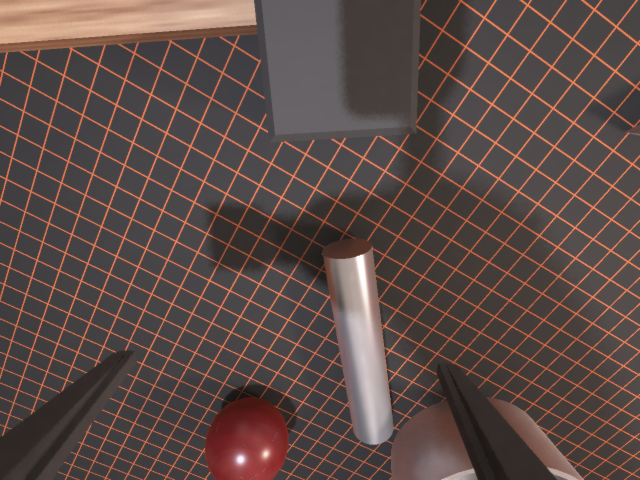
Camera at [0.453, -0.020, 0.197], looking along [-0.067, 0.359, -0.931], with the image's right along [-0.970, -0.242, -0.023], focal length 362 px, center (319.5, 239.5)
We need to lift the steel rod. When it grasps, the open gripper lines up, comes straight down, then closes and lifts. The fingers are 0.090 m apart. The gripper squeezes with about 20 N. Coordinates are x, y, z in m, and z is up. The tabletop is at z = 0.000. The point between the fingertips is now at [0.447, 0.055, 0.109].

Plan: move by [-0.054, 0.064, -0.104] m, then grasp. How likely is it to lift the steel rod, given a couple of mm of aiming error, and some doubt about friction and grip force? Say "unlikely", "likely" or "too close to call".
likely

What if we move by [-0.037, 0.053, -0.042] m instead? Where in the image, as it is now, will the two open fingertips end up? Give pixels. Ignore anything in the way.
[253, 401] and [445, 409]
